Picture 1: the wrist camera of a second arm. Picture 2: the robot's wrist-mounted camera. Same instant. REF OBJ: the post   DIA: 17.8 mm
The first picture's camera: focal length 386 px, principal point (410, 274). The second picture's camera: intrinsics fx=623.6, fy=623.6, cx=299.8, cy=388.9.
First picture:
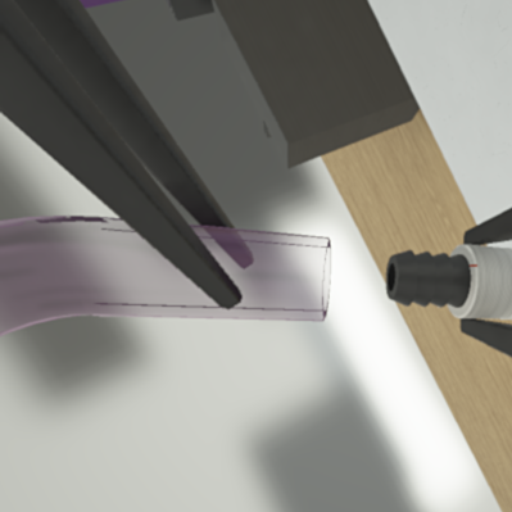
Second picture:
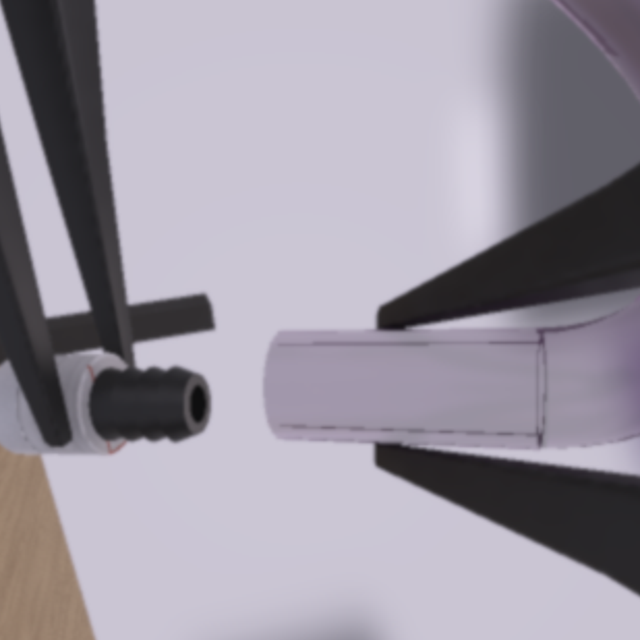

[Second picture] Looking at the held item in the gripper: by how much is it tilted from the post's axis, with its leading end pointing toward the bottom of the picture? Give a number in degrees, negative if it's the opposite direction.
-1

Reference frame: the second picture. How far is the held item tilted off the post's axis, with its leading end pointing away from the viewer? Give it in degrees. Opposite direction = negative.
0
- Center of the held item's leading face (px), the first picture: (326, 279)
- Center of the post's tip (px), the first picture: (391, 277)
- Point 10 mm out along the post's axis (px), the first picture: (359, 275)
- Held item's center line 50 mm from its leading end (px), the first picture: (116, 267)
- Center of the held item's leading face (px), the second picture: (281, 385)
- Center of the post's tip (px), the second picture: (198, 403)
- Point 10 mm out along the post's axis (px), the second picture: (239, 403)
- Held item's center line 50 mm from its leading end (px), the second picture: (525, 388)
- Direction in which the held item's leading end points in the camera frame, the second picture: [-0.96, -0.02, 0.29]
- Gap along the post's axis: 20.0 mm
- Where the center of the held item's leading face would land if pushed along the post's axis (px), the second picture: (198, 386)
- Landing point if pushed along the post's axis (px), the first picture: (394, 282)

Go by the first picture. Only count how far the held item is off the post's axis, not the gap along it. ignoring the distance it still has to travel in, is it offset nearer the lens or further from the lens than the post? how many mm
nearer the lens, 3.7 mm

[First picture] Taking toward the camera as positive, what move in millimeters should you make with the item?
-3.7 mm
